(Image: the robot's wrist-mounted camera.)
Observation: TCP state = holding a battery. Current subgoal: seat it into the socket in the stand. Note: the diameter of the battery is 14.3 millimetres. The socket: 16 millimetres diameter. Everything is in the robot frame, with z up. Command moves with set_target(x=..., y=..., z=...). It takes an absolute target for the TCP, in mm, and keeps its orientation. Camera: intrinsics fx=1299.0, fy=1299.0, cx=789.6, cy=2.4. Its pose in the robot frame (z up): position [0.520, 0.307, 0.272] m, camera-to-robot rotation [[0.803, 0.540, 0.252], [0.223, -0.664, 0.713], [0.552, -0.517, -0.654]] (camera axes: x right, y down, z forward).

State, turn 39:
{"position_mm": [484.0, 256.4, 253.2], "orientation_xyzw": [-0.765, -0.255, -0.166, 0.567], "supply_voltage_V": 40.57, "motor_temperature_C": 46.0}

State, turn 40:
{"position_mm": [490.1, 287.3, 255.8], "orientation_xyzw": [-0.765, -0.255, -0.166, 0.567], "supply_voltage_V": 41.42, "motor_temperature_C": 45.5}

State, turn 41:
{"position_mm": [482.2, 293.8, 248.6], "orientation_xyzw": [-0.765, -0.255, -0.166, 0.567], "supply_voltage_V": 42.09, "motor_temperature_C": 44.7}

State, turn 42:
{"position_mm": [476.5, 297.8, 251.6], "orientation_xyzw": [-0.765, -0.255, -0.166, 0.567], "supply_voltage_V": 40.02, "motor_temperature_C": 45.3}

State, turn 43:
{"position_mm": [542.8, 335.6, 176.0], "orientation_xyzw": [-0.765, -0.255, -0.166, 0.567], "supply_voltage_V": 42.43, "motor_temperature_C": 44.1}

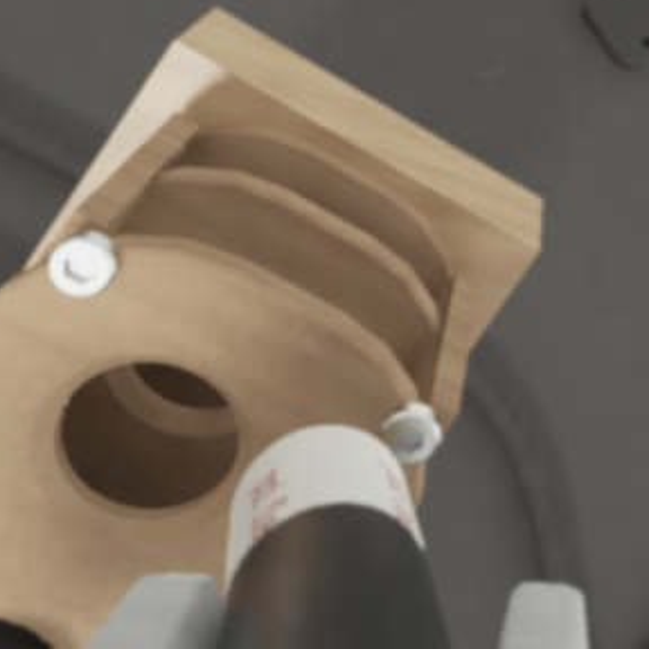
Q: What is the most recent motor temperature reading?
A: 44.1 C
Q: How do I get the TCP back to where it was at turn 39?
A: set_target(x=484.0, y=256.4, z=253.2)
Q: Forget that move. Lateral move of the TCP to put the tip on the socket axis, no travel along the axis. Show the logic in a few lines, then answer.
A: Now at [542.8, 335.6, 176.0]
Move by [-14.9, -5.0, -6.4]
x: 542.8 - 14.9 = 527.9
y: 335.6 - 5.0 = 330.6
z: 176.0 - 6.4 = 169.6
Answer: set_target(x=527.9, y=330.6, z=169.6)
